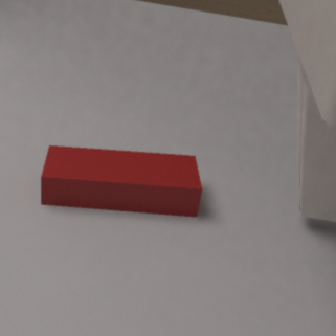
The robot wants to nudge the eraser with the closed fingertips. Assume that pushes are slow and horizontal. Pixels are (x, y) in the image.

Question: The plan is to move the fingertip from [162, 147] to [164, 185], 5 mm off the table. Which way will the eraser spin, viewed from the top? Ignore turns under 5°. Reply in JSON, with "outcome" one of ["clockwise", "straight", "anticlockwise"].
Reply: {"outcome": "clockwise"}

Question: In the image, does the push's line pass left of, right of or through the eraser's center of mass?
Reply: Right of it

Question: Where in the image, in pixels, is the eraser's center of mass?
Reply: [119, 179]

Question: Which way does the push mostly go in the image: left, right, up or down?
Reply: down
